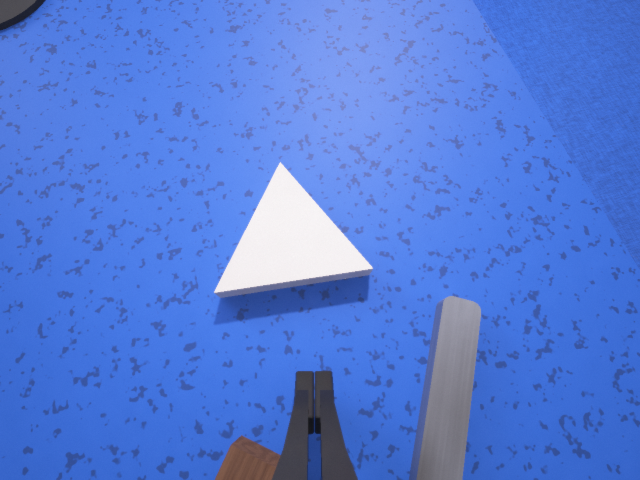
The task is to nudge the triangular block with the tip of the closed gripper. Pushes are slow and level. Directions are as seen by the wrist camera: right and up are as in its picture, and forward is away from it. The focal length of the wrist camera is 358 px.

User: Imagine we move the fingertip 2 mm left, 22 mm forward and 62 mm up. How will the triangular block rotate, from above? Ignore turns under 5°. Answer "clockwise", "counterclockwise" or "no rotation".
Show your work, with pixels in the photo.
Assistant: The push goes from (314, 378) to (311, 240).
In the photo, it goes mostly up.
The center of mass is at (290, 242).
The push's line passes right of the center of mass.
Pushing up, right of the center of mass, turns it counterclockwise.
Answer: counterclockwise

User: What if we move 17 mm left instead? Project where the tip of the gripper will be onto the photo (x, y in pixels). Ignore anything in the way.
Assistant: (277, 378)

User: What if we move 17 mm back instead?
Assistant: (313, 395)

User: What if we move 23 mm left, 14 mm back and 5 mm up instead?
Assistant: (257, 380)

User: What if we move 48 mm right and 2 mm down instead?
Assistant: (420, 382)
